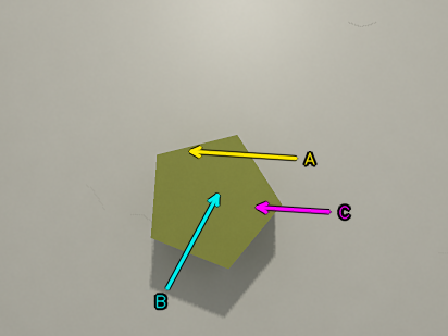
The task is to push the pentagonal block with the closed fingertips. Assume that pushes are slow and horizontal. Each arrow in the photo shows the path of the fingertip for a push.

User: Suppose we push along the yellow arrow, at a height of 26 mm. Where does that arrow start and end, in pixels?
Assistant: From (295, 158) to (191, 151)

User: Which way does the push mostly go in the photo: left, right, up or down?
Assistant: left

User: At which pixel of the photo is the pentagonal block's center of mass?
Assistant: (211, 202)

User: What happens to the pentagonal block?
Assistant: It slides, and turns counterclockwise by about 35° (seen from above).
